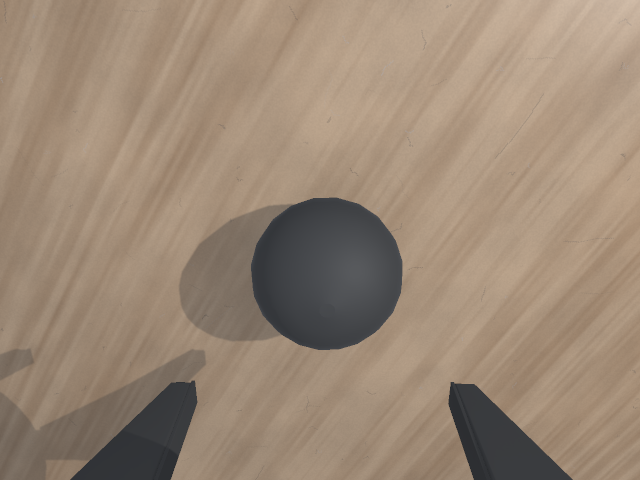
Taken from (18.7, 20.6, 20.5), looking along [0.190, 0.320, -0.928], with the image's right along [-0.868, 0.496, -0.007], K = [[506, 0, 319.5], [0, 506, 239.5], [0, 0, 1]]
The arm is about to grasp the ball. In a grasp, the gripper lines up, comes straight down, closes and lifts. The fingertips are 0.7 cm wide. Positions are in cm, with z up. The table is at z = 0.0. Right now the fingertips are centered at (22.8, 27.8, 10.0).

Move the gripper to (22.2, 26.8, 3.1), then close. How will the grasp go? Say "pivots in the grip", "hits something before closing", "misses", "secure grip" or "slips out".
secure grip

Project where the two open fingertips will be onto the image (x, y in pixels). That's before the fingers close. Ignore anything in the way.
(237, 245) and (410, 246)

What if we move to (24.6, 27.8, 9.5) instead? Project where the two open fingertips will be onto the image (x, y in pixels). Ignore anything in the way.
(148, 404) and (385, 405)

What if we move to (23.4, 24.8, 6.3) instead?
(153, 248) and (364, 249)

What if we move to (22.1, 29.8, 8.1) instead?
(270, 386) and (485, 387)

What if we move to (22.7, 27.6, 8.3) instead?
(209, 344) and (435, 345)
